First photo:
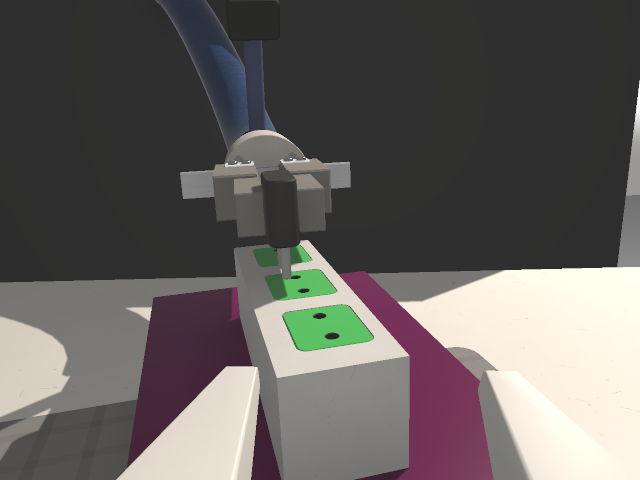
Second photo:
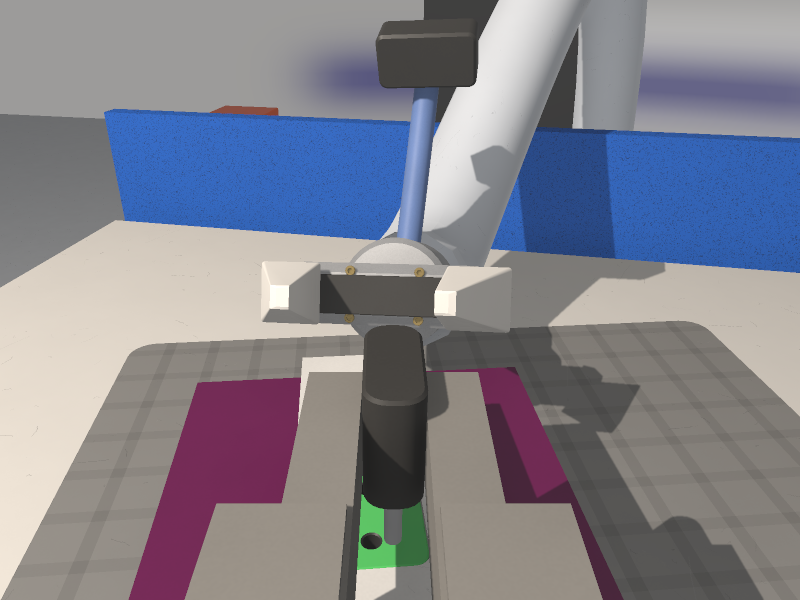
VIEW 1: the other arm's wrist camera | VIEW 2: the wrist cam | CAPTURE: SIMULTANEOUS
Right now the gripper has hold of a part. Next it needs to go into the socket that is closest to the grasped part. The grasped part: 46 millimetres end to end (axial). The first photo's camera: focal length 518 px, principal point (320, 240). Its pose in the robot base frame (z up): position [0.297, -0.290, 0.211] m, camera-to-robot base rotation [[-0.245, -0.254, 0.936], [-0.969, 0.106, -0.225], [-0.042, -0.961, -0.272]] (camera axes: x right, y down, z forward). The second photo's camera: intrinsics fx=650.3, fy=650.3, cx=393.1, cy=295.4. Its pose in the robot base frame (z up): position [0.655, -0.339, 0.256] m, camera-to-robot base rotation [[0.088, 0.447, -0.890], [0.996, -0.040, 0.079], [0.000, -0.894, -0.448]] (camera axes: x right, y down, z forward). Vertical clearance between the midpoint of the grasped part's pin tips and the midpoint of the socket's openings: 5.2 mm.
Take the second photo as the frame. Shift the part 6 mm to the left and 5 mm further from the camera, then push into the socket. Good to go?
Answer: Not yet. Roll the part 4° anticlockwise, as seen from its tail end. Then make that move, and guide it straight in.

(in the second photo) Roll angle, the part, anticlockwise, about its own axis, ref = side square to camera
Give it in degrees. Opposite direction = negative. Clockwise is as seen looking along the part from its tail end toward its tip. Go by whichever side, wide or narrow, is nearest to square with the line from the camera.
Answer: 1
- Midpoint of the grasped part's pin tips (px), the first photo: (284, 271)
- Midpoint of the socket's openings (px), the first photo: (299, 283)
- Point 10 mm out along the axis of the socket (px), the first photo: (298, 263)
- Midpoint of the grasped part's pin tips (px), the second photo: (392, 511)
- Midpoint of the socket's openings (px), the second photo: (369, 513)
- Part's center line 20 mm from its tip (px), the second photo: (393, 450)
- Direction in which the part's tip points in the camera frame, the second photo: [-0.01, 0.90, 0.45]
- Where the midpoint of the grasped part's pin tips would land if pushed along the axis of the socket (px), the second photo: (392, 525)
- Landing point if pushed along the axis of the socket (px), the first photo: (285, 281)

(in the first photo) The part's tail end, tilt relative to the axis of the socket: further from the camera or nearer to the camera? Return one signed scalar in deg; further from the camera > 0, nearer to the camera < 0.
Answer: 0
